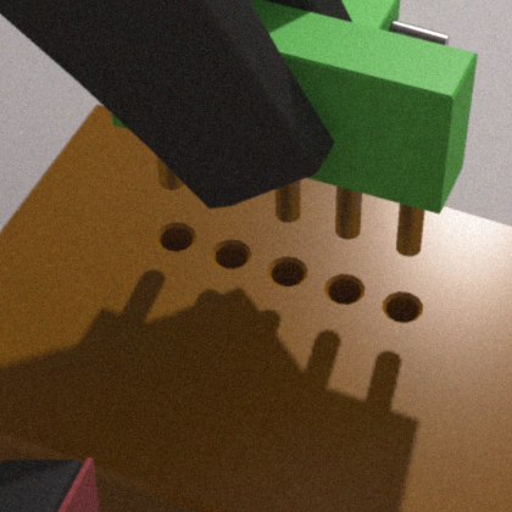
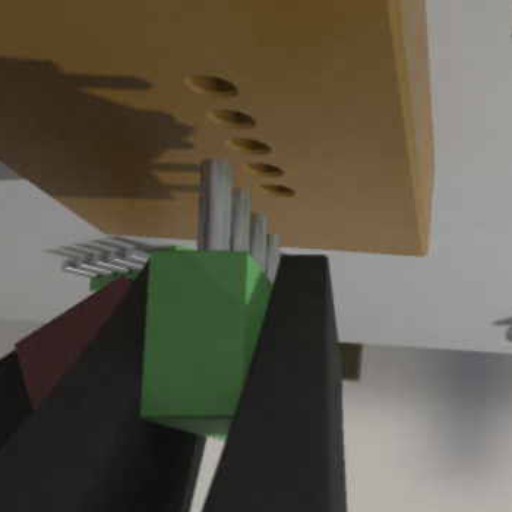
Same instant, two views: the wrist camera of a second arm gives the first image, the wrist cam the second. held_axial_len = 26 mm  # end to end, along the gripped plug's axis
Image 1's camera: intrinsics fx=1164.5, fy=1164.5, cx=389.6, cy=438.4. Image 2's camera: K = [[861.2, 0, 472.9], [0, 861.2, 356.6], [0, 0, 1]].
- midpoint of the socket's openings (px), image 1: (287, 271)
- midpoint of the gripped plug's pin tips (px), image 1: (288, 214)
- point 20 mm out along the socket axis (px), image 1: (286, 156)
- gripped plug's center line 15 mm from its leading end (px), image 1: (286, 114)
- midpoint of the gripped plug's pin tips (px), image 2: (253, 216)
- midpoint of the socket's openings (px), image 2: (248, 146)
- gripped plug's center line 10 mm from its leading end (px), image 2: (250, 299)
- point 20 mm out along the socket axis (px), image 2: (231, 309)
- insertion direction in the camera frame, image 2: [0.07, -0.99, 0.14]
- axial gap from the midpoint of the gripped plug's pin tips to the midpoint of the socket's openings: 9 mm
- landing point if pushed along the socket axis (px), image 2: (261, 146)
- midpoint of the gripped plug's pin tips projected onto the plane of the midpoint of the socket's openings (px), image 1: (288, 262)
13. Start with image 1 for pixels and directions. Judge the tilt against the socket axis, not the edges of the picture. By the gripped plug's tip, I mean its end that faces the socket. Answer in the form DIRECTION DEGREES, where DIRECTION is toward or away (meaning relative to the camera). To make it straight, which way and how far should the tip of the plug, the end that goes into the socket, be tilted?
away 4
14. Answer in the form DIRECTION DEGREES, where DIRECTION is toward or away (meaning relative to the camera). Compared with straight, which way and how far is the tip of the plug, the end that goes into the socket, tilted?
toward 4
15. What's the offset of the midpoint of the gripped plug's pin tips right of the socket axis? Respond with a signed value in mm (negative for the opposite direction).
0
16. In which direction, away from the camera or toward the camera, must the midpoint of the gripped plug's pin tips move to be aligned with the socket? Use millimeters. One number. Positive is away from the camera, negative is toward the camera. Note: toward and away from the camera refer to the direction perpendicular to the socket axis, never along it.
-2
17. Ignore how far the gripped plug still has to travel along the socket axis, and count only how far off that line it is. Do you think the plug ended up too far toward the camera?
No
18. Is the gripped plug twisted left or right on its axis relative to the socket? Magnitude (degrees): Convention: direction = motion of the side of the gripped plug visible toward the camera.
0 deg
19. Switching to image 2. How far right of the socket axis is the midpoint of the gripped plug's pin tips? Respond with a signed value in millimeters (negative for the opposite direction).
+1
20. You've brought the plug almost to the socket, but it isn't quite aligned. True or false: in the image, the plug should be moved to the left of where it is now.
True
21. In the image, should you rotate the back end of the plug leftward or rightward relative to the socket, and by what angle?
Leftward, 3°
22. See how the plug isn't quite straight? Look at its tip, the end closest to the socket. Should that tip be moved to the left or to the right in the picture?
Right
